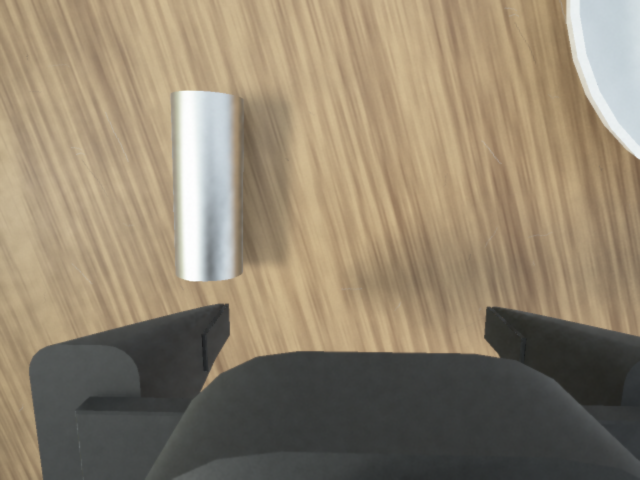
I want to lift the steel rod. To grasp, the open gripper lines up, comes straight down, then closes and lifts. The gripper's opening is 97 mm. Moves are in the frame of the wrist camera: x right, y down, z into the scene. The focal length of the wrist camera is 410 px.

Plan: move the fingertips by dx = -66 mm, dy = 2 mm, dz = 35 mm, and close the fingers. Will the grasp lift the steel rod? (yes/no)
no

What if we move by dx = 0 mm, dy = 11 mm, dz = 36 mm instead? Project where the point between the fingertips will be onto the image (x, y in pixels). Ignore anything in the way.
(349, 329)

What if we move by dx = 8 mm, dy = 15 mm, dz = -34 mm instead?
(394, 393)

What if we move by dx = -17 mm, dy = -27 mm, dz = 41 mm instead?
(313, 247)

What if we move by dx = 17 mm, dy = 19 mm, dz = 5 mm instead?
(397, 365)

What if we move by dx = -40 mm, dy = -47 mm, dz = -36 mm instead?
(231, 186)

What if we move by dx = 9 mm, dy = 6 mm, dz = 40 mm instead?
(368, 317)
